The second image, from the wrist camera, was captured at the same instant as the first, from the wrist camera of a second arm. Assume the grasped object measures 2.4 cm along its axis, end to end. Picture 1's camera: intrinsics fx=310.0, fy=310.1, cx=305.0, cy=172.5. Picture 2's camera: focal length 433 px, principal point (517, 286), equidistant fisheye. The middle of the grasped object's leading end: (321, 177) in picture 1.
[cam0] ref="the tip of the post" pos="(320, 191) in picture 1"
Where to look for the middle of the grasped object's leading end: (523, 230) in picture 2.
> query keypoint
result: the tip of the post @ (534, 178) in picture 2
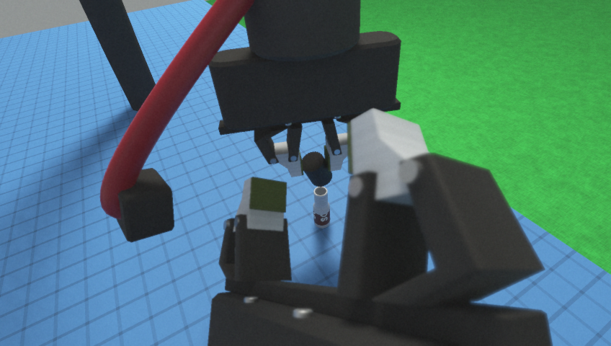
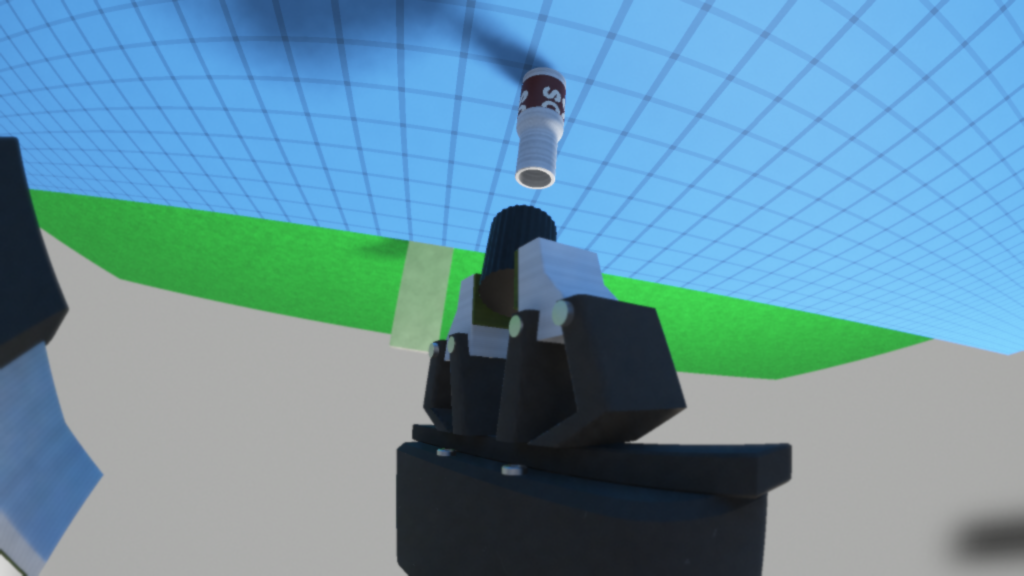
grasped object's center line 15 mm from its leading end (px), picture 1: (315, 167)
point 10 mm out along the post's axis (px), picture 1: (320, 183)
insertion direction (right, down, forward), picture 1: [0.07, 0.74, 0.67]
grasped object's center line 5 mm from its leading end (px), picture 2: (522, 242)
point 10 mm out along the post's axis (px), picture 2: (532, 206)
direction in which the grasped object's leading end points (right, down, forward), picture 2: [0.09, -0.75, 0.66]
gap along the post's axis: 17.9 mm
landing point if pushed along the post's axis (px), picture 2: (529, 178)
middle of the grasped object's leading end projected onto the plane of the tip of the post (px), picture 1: (322, 191)
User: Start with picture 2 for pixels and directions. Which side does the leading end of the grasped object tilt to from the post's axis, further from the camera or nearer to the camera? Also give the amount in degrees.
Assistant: 22° further
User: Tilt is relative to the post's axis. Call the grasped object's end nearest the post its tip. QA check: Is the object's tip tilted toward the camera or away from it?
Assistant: The tip is tilted 22° away from the camera.
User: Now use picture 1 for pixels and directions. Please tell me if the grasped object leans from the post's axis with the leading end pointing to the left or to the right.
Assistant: right
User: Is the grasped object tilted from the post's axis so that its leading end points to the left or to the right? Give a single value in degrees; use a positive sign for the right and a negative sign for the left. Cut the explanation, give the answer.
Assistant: 17
